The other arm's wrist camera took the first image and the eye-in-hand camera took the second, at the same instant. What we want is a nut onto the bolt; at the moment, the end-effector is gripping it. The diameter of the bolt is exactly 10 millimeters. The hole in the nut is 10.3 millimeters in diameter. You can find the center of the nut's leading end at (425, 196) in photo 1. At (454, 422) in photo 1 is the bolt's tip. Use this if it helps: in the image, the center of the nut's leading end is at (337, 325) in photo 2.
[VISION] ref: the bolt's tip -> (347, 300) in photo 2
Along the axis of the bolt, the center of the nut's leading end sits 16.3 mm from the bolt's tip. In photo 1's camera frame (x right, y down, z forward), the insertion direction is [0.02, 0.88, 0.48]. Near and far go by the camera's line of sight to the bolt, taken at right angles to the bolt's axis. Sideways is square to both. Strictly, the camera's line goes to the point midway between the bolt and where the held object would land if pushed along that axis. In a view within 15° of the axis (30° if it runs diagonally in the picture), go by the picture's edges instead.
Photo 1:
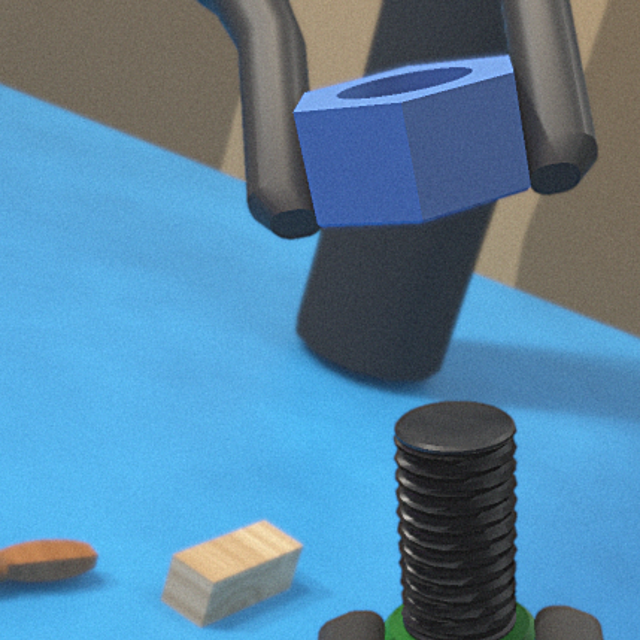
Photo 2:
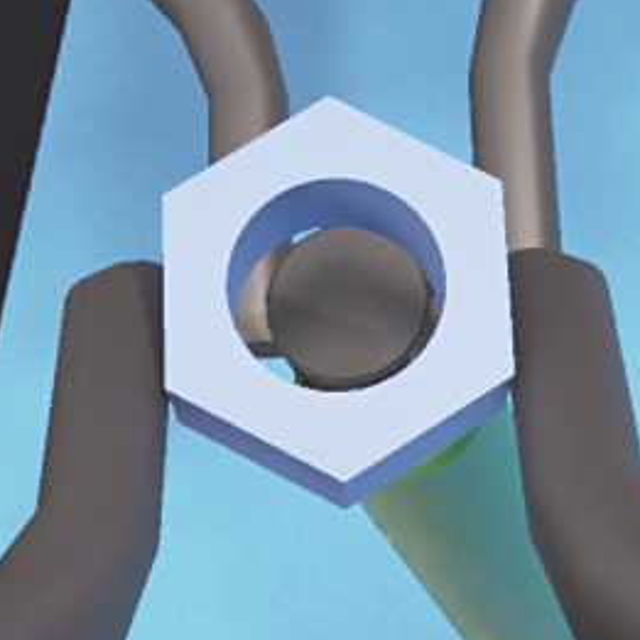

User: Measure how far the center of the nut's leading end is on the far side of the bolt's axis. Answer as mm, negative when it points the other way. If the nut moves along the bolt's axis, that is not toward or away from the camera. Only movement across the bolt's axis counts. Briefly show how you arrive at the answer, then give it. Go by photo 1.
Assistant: Photo 1: leading end at (425, 196), bolt at (454, 422)
Photo 2: leading end at (337, 325), bolt at (347, 300)
Let g be the gap along the axis, d the offset away from photo 1's camera, and s the offset to the right in photo 1
s ≈ -1.8 mm
In photo 1 it looks 17.4 mm out along the axis: 0.92 g + 0.4 d = 17.4
In photo 2 it looks -0.8 mm out along the axis: 0.32 g - 0.86 d + 0.41 s = -0.8
Solving: g = 16.3 mm, d = 6.1 mm
Final answer: 6.1
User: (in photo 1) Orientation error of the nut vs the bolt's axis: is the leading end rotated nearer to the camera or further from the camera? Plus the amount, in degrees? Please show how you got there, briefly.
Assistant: If it were straight, the nut would be seen about 75° from end-on
It's seen about 78° from end-on
Its back end leans 78 - 75 = 3° further from the camera, so its leading end points nearer to the camera
Final answer: nearer, 3°
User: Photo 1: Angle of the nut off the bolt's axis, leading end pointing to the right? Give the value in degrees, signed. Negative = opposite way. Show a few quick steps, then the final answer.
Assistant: Leading end at (425, 196)
10 mm back along its center line: (400, 61)
If it were straight, that would be at (420, 60)
The difference has a component of 20.3 px to the left
At about 13.57 px/mm, that's 20.3 / 13.57 = 1.5 mm
Its back end leans asin(1.5 / 10) = 9° that way, so its leading end points to the right
Final answer: 9
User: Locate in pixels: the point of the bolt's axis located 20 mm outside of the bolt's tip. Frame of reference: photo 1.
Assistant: (448, 166)
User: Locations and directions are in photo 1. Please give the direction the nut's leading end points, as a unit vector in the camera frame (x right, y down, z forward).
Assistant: [0.17, 0.89, 0.43]
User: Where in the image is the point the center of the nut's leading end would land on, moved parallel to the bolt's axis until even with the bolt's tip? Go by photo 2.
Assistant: (383, 402)
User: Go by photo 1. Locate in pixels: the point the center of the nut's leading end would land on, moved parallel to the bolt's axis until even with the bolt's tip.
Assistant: (431, 393)
